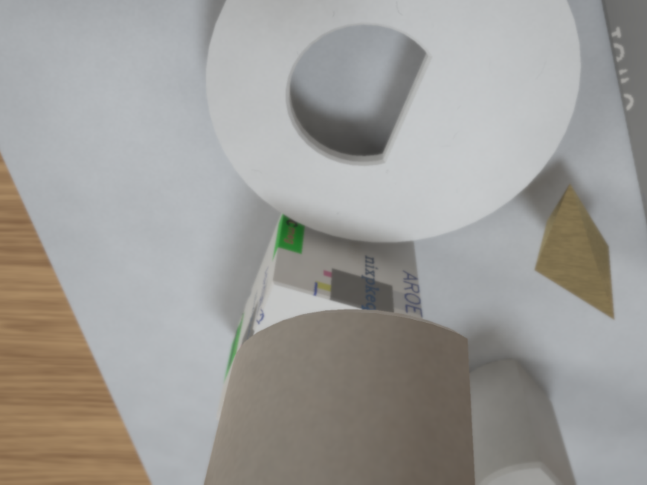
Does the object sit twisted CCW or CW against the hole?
It sits twisted 17° CCW.
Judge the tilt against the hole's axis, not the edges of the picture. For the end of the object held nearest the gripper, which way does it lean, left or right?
left
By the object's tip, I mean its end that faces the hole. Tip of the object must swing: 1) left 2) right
1
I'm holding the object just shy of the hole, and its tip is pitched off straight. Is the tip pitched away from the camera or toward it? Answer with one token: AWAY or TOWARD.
TOWARD
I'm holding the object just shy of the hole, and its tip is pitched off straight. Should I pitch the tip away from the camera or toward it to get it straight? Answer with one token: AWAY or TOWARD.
AWAY
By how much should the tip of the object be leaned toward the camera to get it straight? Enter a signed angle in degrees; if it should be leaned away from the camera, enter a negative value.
-10°
